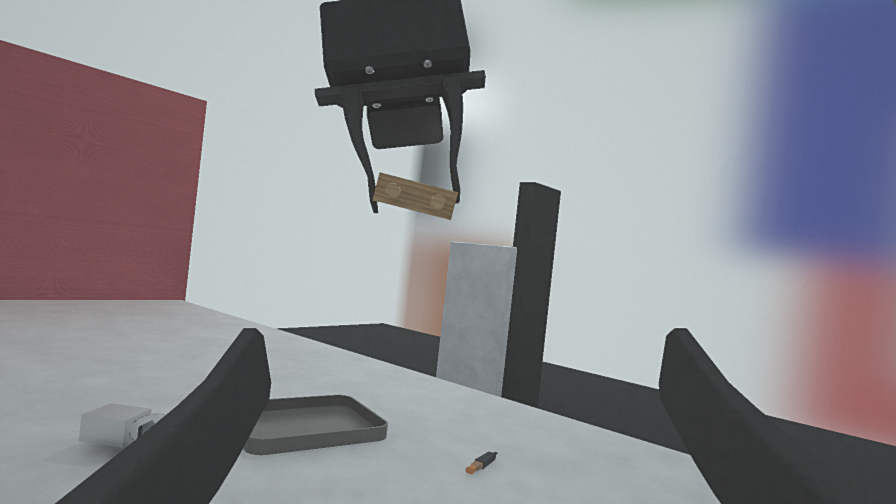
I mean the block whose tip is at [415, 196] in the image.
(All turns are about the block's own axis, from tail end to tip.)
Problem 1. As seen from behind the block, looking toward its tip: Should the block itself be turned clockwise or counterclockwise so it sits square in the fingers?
Clockwise
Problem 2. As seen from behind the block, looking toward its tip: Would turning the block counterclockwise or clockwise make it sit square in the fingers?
Clockwise
